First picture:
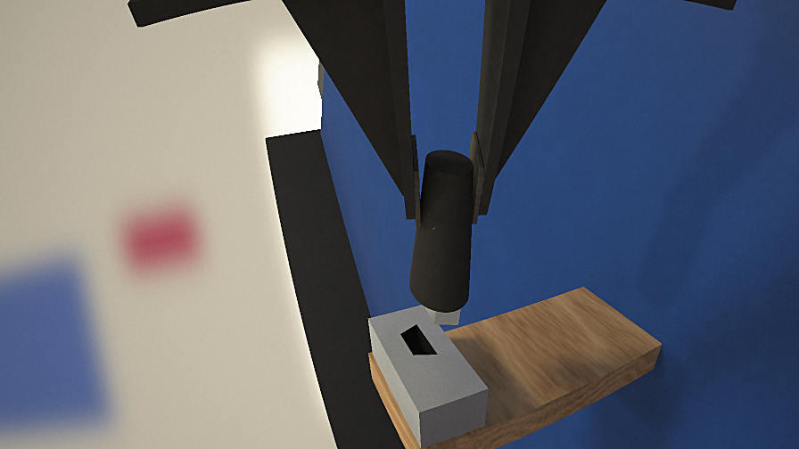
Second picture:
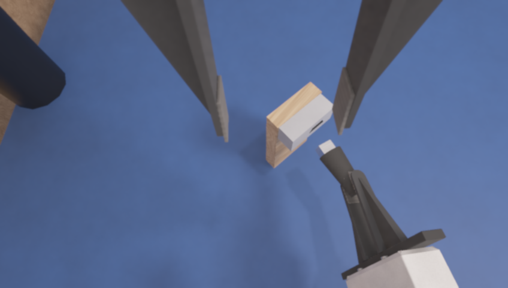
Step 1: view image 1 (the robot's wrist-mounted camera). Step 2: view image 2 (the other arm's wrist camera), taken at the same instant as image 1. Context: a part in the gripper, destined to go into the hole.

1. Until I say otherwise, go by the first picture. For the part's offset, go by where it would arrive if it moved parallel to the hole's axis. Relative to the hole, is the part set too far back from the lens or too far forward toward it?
Too far forward toward the lens, 4 mm.

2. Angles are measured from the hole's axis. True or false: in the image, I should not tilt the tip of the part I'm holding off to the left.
True

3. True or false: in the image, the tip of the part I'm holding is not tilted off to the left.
False

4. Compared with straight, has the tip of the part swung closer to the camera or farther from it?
farther

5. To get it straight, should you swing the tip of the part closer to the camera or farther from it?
closer

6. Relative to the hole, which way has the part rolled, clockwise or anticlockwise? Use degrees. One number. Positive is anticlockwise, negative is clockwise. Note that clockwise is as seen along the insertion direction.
0

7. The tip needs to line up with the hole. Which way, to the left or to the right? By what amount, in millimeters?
Left, 7 mm

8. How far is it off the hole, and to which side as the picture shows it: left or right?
7 mm to the right
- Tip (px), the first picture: (436, 309)
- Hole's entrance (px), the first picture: (416, 341)
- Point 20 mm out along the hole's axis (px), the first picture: (414, 294)
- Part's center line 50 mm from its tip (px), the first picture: (448, 173)
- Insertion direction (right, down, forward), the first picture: [0.06, 0.91, 0.41]
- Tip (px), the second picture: (323, 144)
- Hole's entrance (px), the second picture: (316, 125)
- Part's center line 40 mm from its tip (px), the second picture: (349, 180)
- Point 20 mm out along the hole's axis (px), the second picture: (332, 140)
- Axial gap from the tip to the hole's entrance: 16 mm
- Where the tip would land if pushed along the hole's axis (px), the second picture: (311, 132)
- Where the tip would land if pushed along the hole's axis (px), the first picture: (437, 347)

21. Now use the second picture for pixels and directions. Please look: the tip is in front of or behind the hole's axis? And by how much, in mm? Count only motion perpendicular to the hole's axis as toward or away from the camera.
Behind, 2 mm
